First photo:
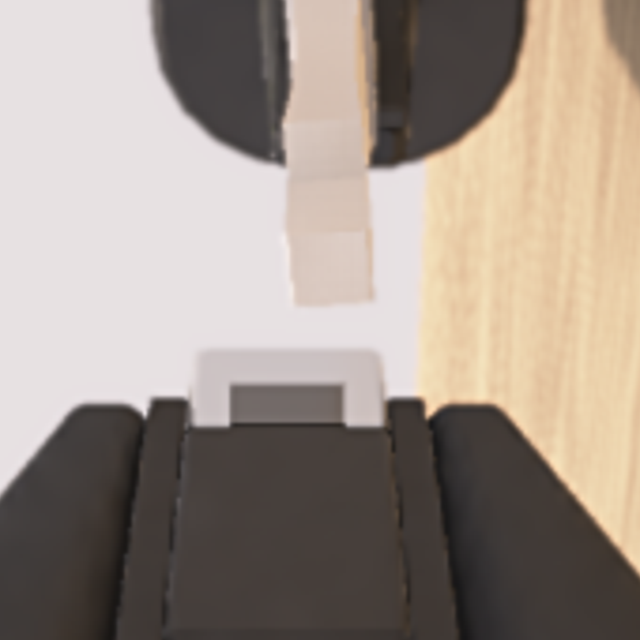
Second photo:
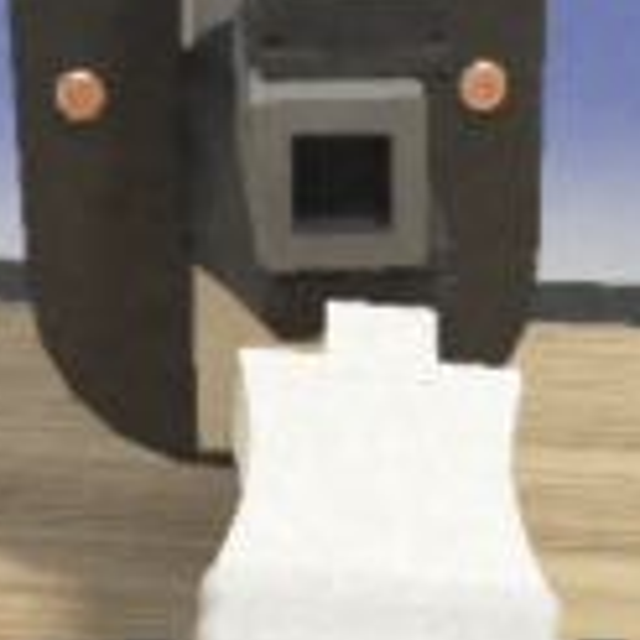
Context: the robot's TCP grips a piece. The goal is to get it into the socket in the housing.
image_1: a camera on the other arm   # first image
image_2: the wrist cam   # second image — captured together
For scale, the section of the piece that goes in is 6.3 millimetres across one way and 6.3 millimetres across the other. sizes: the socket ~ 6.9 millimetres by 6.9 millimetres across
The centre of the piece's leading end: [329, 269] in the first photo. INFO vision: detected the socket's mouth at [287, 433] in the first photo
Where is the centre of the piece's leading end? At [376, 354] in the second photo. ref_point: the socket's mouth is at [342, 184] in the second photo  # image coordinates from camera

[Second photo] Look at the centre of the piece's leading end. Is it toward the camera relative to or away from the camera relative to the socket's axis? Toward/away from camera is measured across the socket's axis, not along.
away
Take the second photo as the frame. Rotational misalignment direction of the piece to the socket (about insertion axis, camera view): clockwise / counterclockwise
clockwise
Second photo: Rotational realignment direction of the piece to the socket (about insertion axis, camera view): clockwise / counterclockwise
counterclockwise
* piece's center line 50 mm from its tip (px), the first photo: [332, 26]
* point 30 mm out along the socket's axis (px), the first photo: [287, 253]
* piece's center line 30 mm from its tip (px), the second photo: [377, 561]
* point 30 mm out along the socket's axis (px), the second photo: [383, 321]
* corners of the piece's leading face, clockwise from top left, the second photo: [328, 300], [433, 309], [423, 407], [320, 399]
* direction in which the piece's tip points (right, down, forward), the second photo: [0.00, -0.49, 0.87]
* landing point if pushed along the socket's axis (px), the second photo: [340, 229]
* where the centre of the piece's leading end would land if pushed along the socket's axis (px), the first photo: [337, 432]
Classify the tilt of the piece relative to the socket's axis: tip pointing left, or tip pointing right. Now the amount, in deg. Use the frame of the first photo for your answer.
left, 2 deg
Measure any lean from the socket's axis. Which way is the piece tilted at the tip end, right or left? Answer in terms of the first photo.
Left
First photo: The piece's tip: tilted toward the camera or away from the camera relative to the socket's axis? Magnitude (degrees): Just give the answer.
away, 5 deg
